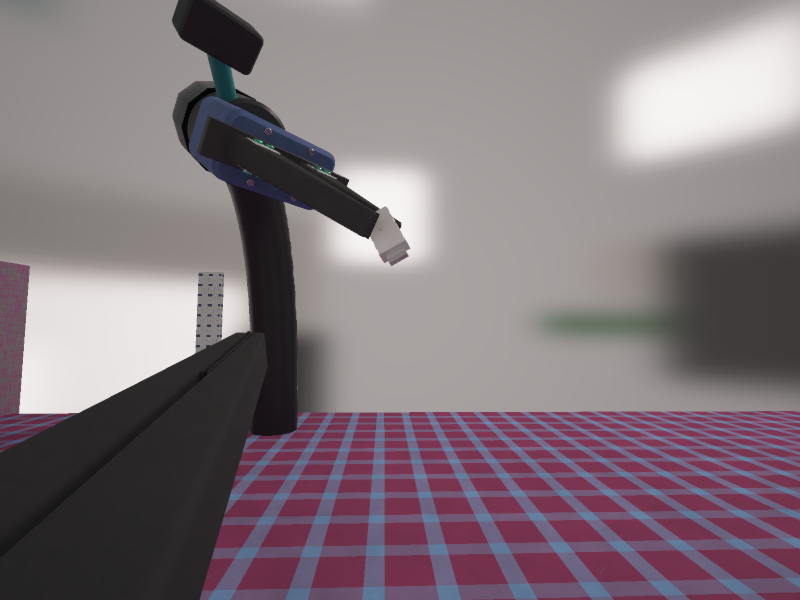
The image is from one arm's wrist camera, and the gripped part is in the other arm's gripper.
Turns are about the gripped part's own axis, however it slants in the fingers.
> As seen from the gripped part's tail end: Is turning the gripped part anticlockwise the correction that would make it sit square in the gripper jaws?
No

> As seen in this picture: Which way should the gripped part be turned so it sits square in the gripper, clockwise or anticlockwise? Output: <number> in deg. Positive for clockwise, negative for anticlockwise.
-28.4

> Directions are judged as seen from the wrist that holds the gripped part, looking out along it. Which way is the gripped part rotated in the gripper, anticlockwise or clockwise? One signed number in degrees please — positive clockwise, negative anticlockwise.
-28.4

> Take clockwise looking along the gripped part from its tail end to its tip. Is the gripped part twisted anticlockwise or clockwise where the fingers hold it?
Anticlockwise
